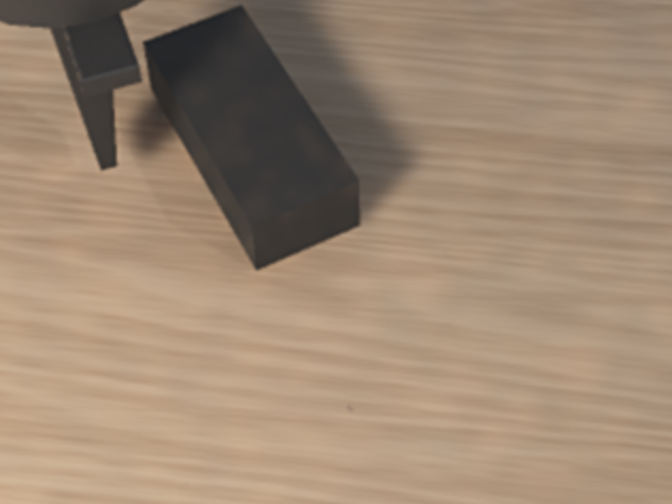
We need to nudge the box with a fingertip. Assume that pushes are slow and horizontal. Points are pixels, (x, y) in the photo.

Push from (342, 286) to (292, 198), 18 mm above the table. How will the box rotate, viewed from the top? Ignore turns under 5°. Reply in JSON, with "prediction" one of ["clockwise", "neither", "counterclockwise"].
{"prediction": "neither"}
